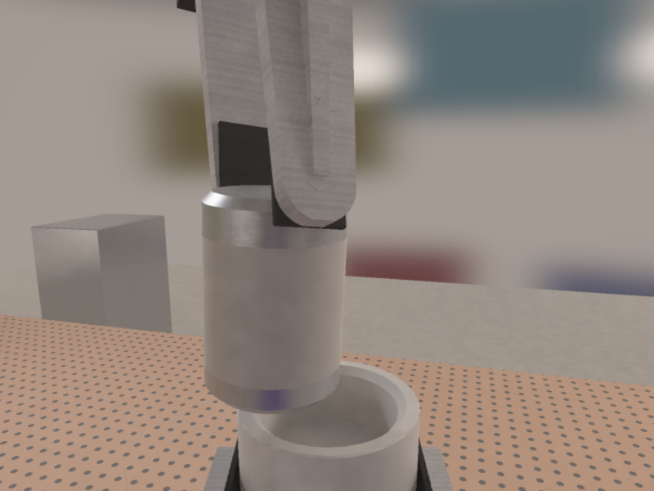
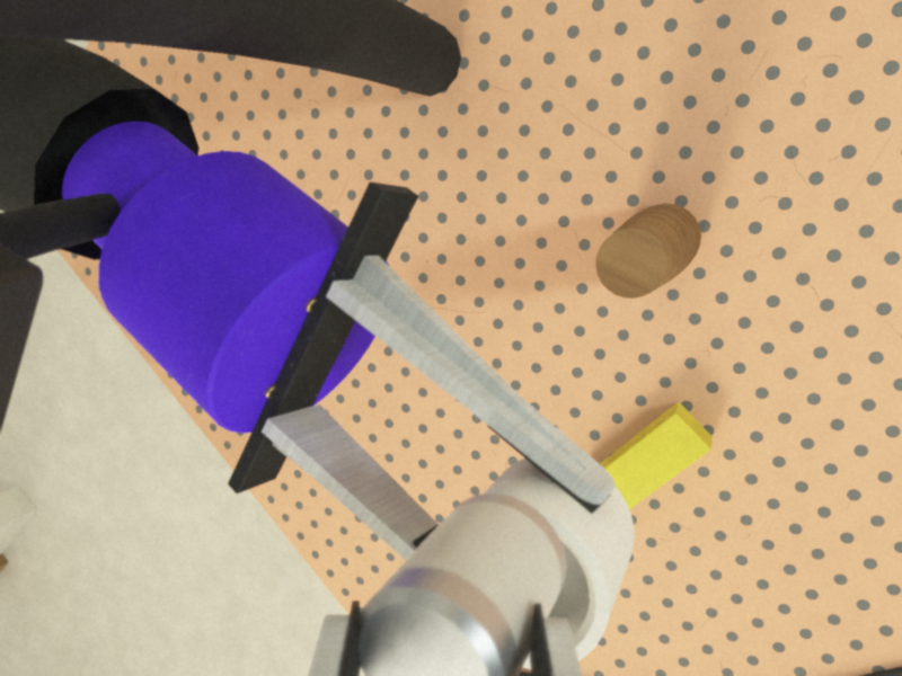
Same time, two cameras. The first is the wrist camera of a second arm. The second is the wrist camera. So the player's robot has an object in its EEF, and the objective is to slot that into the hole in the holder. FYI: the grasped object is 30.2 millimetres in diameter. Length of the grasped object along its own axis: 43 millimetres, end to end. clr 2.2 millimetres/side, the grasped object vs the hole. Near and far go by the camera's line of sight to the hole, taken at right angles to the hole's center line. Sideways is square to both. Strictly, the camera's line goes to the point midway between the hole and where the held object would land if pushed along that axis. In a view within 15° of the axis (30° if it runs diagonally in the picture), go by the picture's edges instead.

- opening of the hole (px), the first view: (328, 399)
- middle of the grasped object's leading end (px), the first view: (272, 382)
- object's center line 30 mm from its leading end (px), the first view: (275, 254)
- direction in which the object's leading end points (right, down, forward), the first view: [-0.04, 0.97, 0.23]
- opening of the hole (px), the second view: (519, 588)
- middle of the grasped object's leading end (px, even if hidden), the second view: (505, 549)
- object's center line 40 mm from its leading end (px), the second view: (429, 658)
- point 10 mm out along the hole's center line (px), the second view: (505, 610)
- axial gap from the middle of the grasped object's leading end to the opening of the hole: 9 mm
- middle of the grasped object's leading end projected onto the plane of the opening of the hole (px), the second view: (517, 532)
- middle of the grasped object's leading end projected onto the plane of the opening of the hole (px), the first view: (273, 418)
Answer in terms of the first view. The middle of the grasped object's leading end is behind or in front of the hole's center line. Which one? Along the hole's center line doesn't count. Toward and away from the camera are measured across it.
in front
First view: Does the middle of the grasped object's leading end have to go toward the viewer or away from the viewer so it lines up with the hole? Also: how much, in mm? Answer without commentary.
away, 7 mm
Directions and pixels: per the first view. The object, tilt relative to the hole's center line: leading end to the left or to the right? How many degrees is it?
left, 2 degrees
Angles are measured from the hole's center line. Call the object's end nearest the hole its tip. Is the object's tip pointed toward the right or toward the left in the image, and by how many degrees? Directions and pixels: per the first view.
Toward the left, 2°
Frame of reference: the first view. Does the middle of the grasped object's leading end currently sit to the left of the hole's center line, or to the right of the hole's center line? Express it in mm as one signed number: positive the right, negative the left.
-13
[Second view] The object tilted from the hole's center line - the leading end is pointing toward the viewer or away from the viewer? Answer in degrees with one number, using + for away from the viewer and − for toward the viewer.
-2
